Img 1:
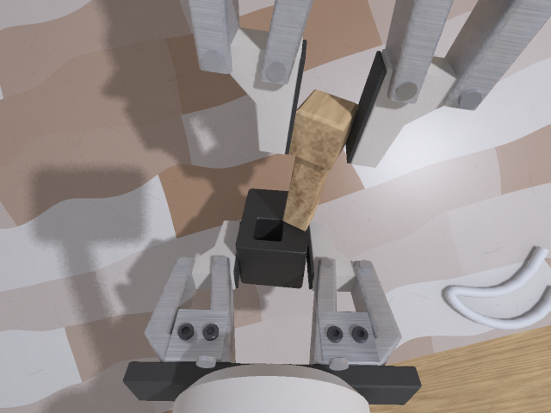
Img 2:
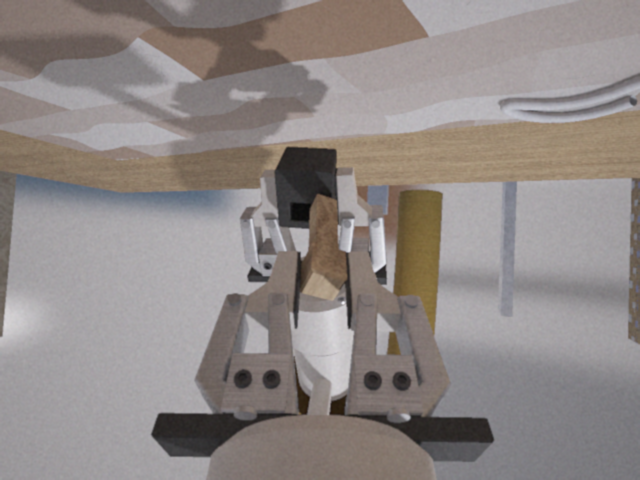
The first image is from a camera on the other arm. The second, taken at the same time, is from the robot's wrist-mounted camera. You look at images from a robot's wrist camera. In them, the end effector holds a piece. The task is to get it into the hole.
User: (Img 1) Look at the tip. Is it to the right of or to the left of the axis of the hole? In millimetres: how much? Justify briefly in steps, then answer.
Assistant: Tip at (298, 217), hole at (268, 228)
Gap along the axis ≈ 1.0 mm
Pushed straight in, it lands at (298, 219)
Its miss has a component of 29.4 px to the right
Scale that way ≈ 2.42 px/mm
Offset = 29.4 / 2.42 = 12.1 mm
So: right, 12.1 mm

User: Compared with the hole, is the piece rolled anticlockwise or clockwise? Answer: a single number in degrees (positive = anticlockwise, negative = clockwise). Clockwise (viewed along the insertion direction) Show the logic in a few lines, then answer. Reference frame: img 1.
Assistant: Across its tip, its midline runs from (288, 213) to (309, 222)
Matched to the hole, that would run from (287, 216) to (310, 219)
So it's rolled about 21° clockwise
So: -21

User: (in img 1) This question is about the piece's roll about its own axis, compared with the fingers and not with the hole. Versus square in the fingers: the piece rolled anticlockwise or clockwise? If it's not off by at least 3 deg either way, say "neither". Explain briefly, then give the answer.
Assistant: Across its tip, its midline runs from (288, 213) to (309, 222)
Square in the fingers, that would run from (287, 216) to (310, 219)
So it's rolled about 21° clockwise
So: clockwise

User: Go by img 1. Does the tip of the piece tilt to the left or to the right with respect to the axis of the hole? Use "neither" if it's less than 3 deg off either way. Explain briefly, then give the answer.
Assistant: Tip at (298, 217)
50 mm back along its center line: (326, 113)
If it were straight, that would be at (309, 105)
The difference has a component of 17.0 px to the right
At about 3.42 px/mm, that's 17.0 / 3.42 = 5.0 mm
Its tail end leans asin(5.0 / 50) = 6° that way, so its tip points to the left
So: left

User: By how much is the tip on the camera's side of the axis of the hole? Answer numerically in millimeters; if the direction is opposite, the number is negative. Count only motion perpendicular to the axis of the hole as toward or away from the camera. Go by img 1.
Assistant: -5.8

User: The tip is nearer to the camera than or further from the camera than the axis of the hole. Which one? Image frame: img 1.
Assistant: further

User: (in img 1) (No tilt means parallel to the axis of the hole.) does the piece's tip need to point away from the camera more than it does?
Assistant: no
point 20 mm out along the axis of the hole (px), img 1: (268, 193)
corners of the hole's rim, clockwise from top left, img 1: (257, 217), (283, 219), (281, 240), (253, 238)
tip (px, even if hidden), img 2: (323, 204)
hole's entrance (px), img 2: (300, 212)
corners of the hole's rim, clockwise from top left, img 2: (289, 202), (311, 204), (311, 222), (290, 220)
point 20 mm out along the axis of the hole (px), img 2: (293, 236)
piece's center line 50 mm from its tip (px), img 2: (322, 282)
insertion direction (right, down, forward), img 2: [0.12, -0.61, 0.79]
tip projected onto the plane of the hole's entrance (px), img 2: (323, 203)

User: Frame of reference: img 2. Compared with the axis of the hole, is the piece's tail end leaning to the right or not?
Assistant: yes

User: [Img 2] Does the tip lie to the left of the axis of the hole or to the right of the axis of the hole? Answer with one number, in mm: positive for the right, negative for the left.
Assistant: 10.2

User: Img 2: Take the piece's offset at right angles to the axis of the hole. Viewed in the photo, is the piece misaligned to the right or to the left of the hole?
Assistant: Right

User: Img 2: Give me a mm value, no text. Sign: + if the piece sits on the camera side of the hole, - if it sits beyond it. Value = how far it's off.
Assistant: 8.7

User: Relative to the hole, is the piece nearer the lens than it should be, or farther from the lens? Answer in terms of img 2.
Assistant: Nearer
